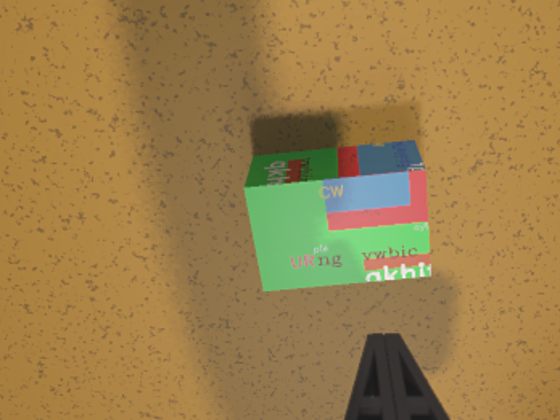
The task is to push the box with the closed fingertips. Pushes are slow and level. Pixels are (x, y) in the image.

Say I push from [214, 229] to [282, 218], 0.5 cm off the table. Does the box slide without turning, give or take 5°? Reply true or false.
true
